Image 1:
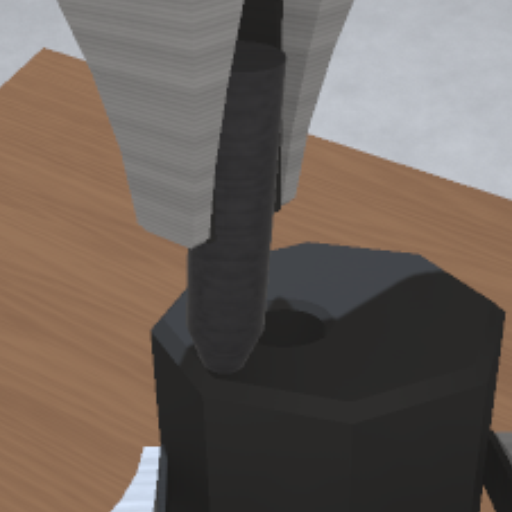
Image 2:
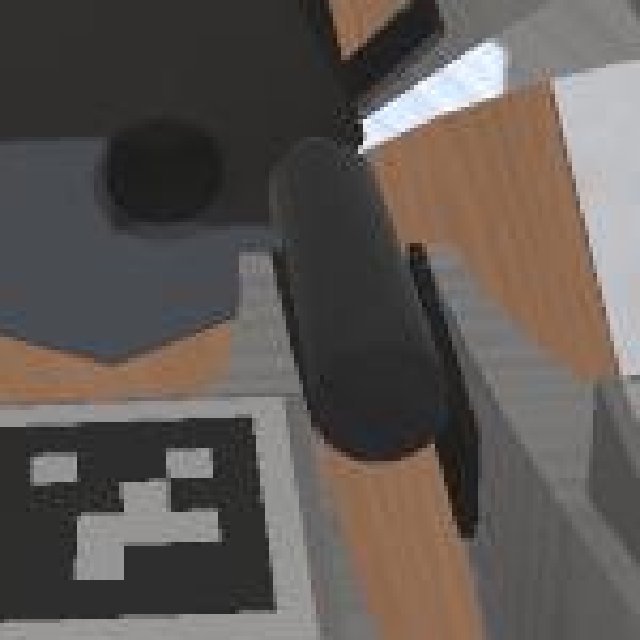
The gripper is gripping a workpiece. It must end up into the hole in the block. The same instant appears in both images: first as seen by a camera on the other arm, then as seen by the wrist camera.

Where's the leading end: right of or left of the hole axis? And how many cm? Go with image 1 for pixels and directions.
left, 0.7 cm

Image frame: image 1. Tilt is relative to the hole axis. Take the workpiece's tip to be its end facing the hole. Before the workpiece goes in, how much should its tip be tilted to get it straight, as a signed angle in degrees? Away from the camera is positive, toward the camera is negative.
-5°

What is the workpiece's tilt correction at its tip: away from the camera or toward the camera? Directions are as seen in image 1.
The tip needs 5° toward the camera.

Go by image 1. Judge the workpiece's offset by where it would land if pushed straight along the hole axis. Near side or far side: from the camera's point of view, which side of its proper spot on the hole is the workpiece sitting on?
Near side

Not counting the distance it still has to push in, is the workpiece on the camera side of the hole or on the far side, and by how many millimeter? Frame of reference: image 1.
On the camera side, 10 mm.
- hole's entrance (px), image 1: [284, 321]
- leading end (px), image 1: [223, 360]
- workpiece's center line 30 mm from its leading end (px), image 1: [236, 101]
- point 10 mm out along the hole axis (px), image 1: [283, 245]
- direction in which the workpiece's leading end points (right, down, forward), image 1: [0.00, 0.81, 0.58]
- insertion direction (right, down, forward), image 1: [0.08, 0.86, 0.51]
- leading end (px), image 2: [315, 164]
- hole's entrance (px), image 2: [165, 180]
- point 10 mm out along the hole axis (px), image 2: [170, 252]
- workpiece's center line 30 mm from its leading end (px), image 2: [371, 366]
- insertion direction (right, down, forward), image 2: [0.01, -0.46, 0.89]
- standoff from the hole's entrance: 0.1 cm
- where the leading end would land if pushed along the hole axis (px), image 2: [314, 159]
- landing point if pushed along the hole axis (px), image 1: [223, 366]

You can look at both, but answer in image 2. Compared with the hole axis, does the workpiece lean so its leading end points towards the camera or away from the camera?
away

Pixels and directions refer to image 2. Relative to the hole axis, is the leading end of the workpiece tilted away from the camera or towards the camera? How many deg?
away, 7 degrees
